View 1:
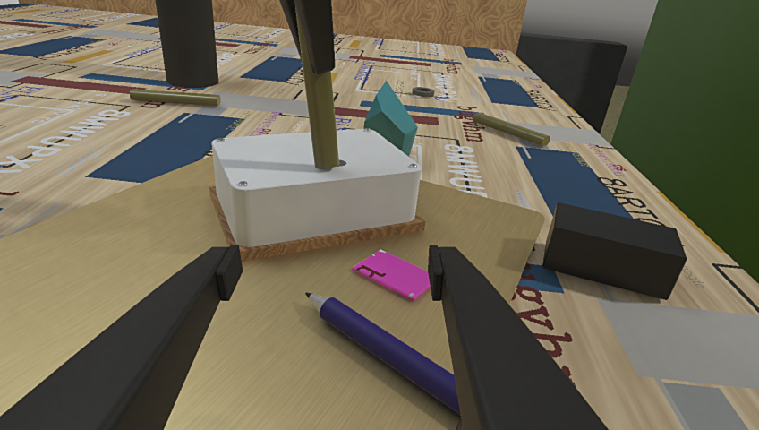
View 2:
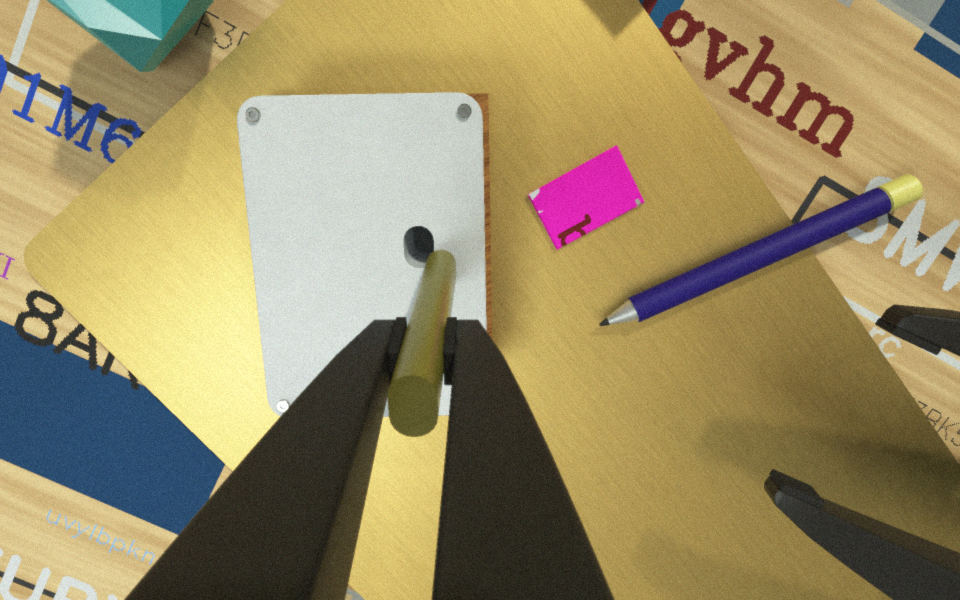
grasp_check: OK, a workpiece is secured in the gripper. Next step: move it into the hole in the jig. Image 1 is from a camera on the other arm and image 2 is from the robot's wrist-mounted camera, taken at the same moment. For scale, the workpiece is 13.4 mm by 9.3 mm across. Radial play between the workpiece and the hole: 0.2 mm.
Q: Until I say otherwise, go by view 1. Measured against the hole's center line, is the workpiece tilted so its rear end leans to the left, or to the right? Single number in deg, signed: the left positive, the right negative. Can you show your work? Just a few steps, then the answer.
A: Tip at (327, 164)
30 mm back along its center line: (321, 109)
If it were straight, that would be at (328, 109)
The difference has a component of 7.5 px to the left
At about 2.01 px/mm, that's 7.5 / 2.01 = 3.7 mm
Its rear end leans asin(3.7 / 30) = 7° that way, so its tip points to the right
Final answer: 7
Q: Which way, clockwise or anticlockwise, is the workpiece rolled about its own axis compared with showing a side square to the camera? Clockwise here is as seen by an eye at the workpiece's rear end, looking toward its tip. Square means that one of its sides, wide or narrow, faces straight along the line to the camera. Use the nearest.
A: anticlockwise
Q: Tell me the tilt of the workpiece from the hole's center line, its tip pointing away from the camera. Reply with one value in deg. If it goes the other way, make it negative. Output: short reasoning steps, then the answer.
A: Tip at (327, 164)
30 mm back along its center line: (321, 109)
If it were straight, that would be at (328, 109)
The difference has a component of 0.5 px nearer to the camera
At about 0.56 px/mm, that's 0.5 / 0.56 = 0.9 mm
Its rear end leans asin(0.9 / 30) = 2° that way, so its tip points further from the camera
Final answer: 2
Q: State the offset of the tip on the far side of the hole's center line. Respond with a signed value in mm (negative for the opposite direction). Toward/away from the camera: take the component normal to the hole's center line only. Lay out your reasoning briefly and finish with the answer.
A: Tip at (327, 164), hole at (334, 163)
Gap along the axis ≈ 2.6 mm
Pushed straight in, it lands at (327, 169)
Its miss has a component of 6.4 px nearer to the camera
Scale that way ≈ 0.7 px/mm
Offset = 6.4 / 0.7 = 9.1 mm
Final answer: -9.1
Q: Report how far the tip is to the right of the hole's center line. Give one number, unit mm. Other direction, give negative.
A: -4.0
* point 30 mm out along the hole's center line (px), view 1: (336, 109)
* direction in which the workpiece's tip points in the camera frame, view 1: [0.04, 0.85, 0.52]
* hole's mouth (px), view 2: (418, 247)
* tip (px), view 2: (441, 269)
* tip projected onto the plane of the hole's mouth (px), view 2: (441, 268)
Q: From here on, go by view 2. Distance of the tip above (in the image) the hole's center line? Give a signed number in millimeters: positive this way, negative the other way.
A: -6.9
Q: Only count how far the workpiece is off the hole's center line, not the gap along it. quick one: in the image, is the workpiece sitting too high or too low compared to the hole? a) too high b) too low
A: b
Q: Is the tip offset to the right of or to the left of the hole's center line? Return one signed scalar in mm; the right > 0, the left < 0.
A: 7.2
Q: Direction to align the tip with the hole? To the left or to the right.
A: left
